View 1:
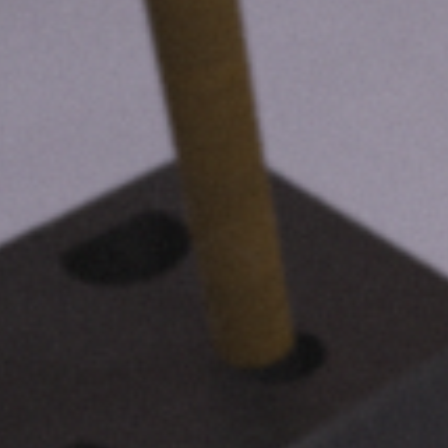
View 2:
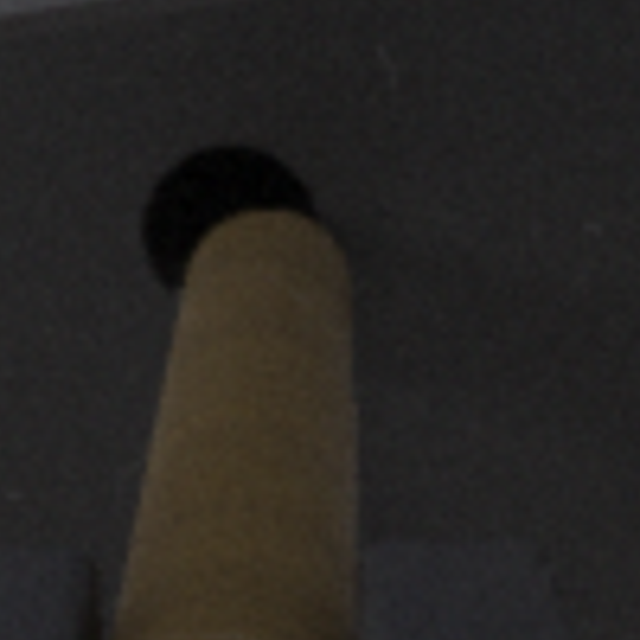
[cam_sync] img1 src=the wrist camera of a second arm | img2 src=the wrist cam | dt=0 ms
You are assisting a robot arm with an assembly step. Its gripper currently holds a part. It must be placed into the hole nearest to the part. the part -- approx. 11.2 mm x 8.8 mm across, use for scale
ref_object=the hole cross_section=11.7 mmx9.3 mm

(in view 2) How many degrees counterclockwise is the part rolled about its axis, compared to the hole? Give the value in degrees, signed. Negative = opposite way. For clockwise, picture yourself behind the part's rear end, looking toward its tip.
-9.0
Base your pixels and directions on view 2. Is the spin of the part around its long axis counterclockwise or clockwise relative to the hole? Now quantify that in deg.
Clockwise, 9.0 deg
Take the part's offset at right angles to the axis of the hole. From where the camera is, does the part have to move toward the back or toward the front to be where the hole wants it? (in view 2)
front
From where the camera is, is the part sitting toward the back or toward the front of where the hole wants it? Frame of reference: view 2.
back
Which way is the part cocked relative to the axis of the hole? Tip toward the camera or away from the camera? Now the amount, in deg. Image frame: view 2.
Away, 1.4 deg
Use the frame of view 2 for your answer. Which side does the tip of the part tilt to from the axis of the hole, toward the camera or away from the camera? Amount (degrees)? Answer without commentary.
Away, 1.4 deg
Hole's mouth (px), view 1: x=283, y=356
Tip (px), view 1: x=253, y=341
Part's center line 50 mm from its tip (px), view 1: x=194, y=15
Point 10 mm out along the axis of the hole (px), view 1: x=273, y=298
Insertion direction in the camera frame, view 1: [0.02, 0.71, 0.70]
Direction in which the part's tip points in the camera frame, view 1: [0.01, 0.69, 0.72]
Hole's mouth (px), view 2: x=230, y=232
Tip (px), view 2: x=268, y=290
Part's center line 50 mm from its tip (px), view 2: x=244, y=548
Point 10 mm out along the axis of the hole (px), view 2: x=224, y=272
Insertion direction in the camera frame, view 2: [0.01, -0.27, 0.96]
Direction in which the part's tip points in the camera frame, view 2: [0.01, -0.25, 0.97]
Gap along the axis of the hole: 1.6 mm
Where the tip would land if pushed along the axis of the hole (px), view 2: x=269, y=284
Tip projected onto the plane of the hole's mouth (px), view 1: x=255, y=349
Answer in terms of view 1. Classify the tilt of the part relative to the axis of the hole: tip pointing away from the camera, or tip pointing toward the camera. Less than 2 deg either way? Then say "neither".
neither
